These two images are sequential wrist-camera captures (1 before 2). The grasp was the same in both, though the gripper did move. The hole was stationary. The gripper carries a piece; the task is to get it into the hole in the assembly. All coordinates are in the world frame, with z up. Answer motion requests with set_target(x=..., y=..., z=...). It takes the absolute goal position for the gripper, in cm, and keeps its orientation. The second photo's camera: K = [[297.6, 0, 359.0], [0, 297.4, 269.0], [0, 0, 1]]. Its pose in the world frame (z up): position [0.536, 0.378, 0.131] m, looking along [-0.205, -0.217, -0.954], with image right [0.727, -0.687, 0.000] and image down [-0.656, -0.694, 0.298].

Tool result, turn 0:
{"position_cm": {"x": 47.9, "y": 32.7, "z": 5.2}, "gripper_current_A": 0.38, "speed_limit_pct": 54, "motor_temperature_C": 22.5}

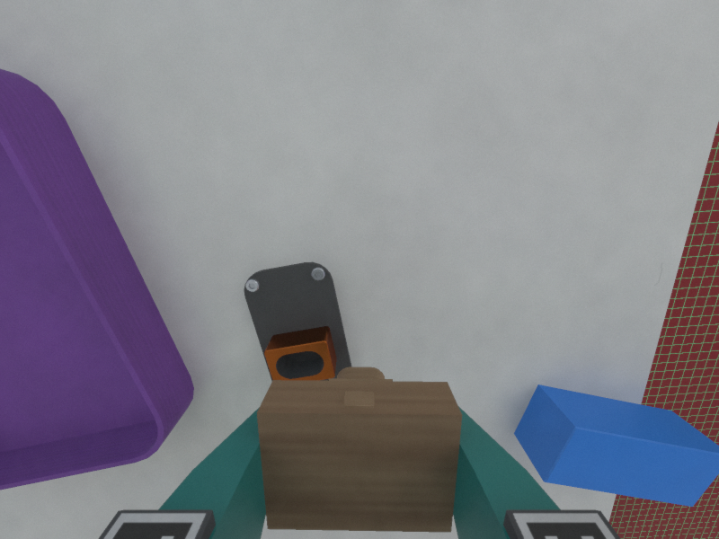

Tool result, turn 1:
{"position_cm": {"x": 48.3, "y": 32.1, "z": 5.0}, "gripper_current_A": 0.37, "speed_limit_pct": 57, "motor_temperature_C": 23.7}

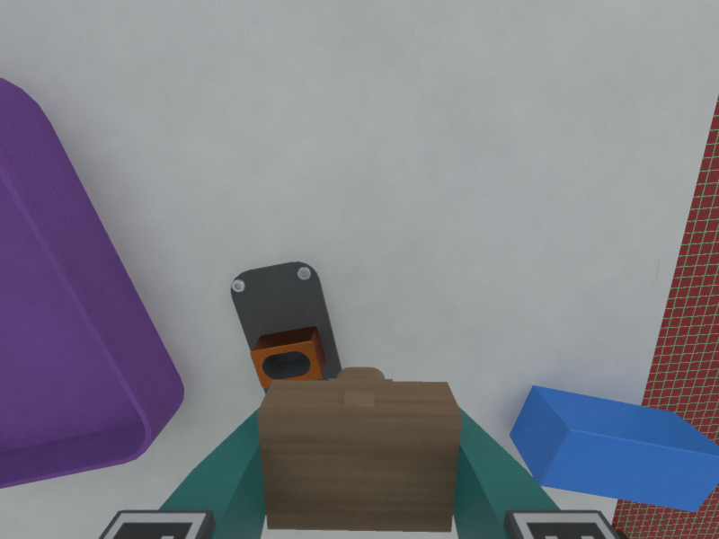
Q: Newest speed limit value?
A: 57%

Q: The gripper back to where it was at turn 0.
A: set_target(x=47.9, y=32.7, z=5.2)

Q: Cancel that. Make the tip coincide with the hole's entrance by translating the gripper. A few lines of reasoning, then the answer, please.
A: Now at {"x": 48.3, "y": 32.1, "z": 5.0}
Move by {"x": -2.5, "y": 2.1, "z": -1.1}
x: 48.3 - 2.5 = 45.8
y: 32.1 + 2.1 = 34.2
z: 5.0 - 1.1 = 3.9
Answer: set_target(x=45.8, y=34.2, z=3.9)
